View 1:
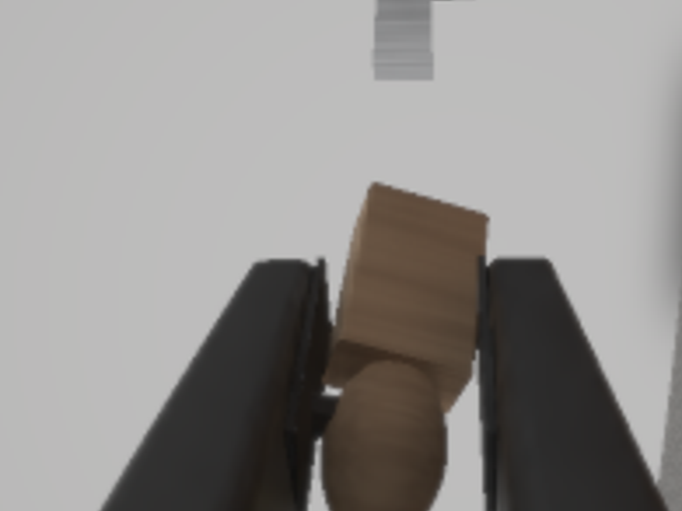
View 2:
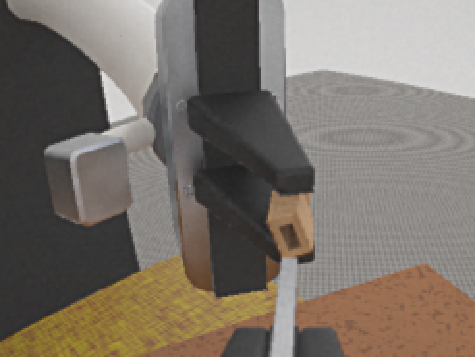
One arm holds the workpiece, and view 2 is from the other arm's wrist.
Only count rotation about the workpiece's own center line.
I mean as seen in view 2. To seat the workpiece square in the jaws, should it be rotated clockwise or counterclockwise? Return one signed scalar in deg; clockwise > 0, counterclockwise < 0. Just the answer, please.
18

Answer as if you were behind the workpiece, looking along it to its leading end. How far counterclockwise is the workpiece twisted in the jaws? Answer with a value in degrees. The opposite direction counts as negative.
-18

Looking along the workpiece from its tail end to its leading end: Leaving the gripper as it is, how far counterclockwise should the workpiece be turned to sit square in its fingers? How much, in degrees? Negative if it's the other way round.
18

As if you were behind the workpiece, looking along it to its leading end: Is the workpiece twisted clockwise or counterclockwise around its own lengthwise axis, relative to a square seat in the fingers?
Clockwise
